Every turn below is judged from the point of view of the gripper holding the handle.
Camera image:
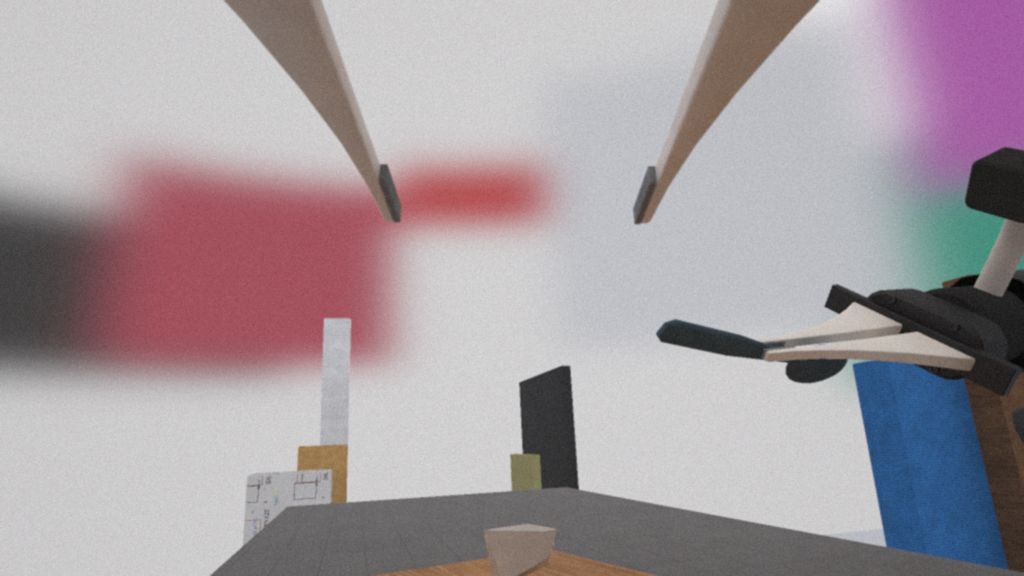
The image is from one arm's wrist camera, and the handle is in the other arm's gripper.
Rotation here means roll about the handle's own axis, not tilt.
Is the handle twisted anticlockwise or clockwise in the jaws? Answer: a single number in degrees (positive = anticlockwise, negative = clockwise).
17
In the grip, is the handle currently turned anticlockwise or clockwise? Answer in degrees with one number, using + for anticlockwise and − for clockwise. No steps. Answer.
17
